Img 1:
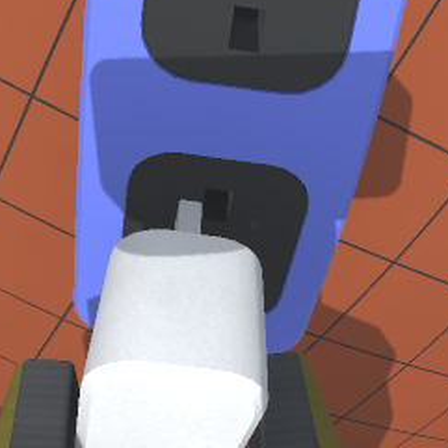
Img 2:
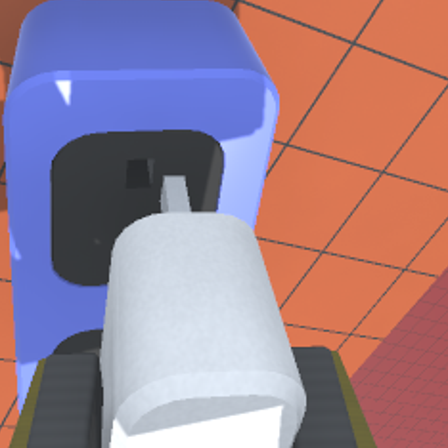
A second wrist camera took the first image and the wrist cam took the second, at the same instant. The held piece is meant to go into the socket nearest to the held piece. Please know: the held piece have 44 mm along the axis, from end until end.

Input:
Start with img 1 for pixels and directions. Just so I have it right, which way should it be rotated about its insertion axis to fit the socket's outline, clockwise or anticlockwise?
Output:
Anticlockwise
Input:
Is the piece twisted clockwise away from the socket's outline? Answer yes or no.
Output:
Yes
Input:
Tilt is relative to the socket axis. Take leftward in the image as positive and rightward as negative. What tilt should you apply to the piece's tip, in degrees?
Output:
-3°
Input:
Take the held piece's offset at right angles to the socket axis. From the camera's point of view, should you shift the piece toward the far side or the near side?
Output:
The far side
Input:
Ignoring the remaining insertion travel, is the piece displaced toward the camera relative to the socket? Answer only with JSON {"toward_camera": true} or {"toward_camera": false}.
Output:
{"toward_camera": true}
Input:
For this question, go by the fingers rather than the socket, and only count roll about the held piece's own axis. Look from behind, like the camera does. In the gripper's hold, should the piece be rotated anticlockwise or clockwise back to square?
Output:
It should be rotated anticlockwise by 9 degrees.
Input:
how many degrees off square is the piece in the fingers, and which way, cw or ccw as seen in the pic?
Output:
9° cw
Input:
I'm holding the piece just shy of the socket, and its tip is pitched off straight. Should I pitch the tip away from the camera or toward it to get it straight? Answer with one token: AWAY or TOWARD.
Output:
AWAY
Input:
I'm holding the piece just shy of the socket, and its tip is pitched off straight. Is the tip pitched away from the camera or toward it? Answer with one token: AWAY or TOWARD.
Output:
TOWARD
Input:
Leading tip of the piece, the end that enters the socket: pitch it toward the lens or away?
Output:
Away
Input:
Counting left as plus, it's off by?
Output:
5.6 mm
